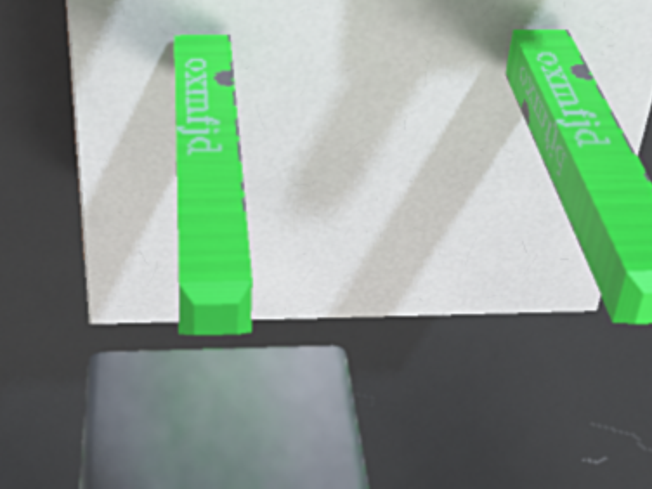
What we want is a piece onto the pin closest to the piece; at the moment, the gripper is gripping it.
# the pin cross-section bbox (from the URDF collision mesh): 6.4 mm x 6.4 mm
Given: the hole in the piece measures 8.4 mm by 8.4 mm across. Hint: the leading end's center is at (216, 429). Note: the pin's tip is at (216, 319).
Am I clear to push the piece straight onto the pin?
Yes. It's lined up and straight, so slide it straight on.

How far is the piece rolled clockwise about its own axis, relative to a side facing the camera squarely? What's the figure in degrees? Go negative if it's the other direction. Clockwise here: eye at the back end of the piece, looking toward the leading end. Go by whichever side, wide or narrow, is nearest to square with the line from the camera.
+2
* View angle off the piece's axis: 54 degrees
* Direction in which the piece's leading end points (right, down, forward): [-0.04, -0.52, 0.85]
